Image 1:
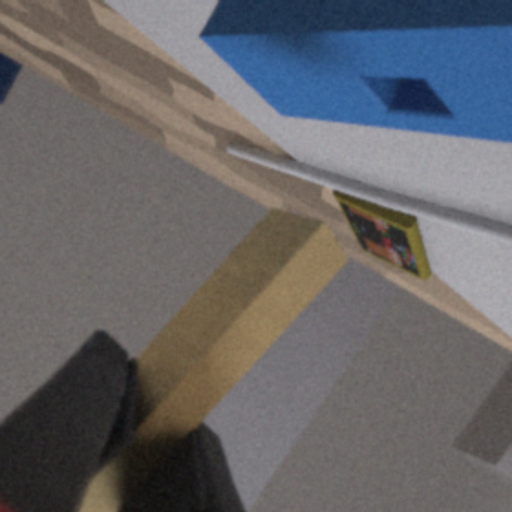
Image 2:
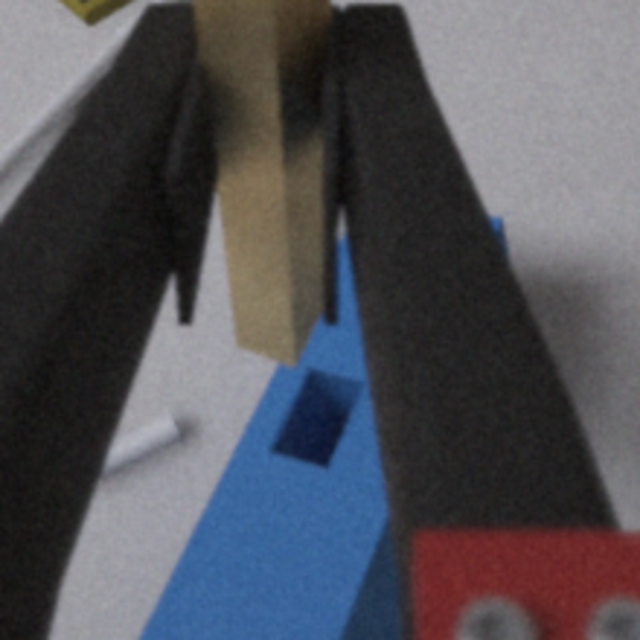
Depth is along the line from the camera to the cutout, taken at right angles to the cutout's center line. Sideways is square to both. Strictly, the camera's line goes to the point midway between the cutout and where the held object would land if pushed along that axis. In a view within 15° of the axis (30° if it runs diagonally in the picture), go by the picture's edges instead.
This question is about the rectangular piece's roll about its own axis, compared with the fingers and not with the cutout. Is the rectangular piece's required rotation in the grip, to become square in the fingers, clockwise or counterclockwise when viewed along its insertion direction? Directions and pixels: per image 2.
Counterclockwise

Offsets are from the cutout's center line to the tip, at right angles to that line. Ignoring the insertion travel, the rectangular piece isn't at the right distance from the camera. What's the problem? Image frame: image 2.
It's too close to the camera.

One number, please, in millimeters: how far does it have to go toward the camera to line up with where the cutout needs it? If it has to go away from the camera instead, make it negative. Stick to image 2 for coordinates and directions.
-1.2 mm

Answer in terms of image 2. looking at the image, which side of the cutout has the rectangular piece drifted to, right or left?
right

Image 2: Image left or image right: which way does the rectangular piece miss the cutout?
Image right

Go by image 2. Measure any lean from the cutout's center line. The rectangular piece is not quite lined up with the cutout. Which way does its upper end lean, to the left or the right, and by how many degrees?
To the right, 9°

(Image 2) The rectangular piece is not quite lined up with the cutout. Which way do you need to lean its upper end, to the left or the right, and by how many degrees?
To the left, 9°

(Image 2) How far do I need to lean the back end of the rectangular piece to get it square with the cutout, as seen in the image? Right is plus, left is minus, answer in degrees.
-9°

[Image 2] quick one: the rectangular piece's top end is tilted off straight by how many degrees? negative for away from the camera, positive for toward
+9°
